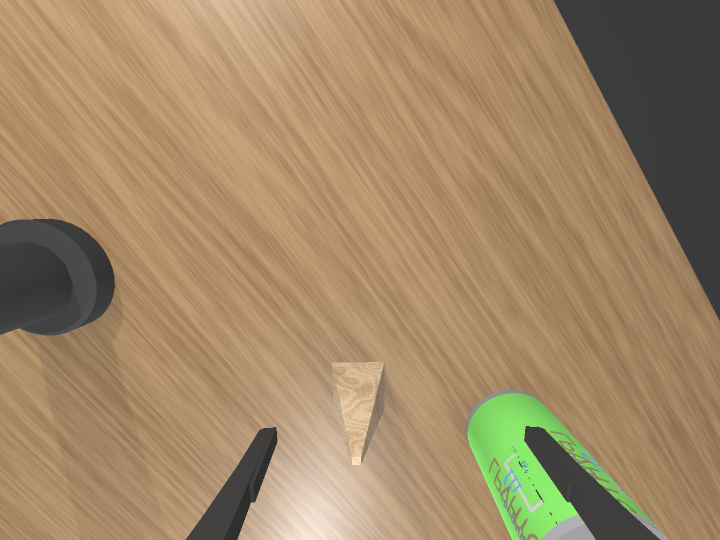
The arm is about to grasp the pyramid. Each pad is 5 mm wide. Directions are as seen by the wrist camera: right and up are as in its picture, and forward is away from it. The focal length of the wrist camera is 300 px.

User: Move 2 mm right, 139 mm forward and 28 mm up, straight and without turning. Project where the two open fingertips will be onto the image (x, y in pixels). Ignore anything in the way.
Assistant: (329, 297) and (426, 296)

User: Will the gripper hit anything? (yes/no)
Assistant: no

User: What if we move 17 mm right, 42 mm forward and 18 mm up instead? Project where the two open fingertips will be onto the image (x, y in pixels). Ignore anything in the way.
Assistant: (343, 341) and (511, 339)

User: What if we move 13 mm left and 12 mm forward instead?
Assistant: (247, 414) and (465, 413)

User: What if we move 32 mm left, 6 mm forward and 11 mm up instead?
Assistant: (183, 388) and (412, 386)

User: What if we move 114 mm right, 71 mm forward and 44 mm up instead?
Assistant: (526, 278) and (664, 276)
